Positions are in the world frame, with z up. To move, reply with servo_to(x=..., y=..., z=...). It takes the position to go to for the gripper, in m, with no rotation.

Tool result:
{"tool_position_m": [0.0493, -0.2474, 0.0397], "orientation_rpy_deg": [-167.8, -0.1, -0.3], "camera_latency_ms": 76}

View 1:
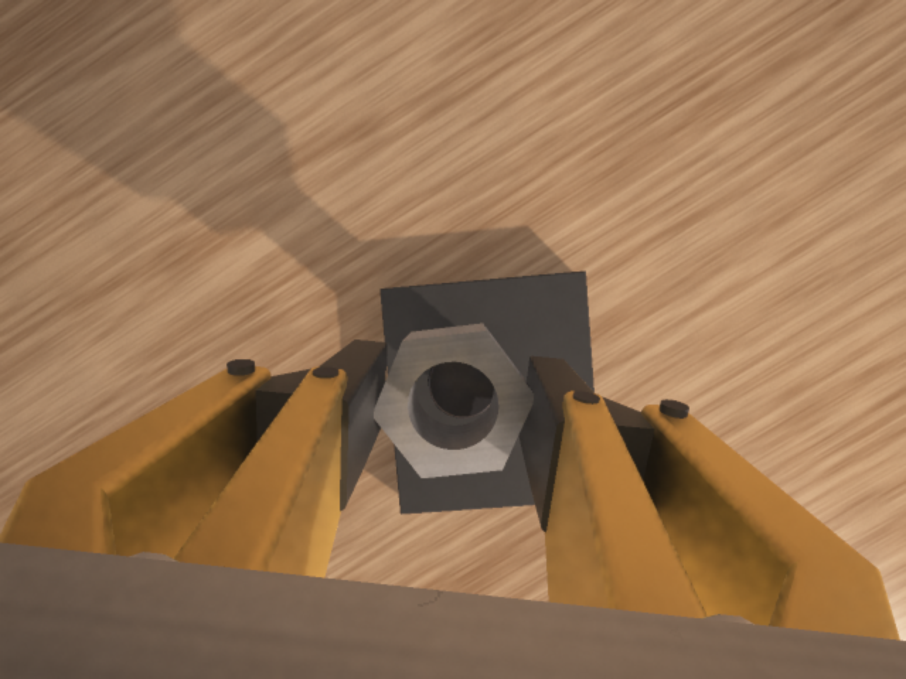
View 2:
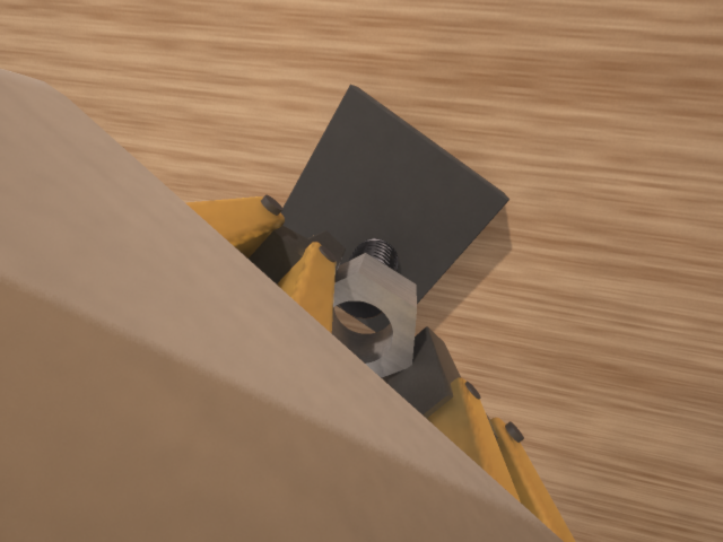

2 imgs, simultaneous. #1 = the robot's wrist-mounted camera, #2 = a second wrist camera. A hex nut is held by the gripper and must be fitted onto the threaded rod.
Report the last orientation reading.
[-167.8, -0.1, -0.3]
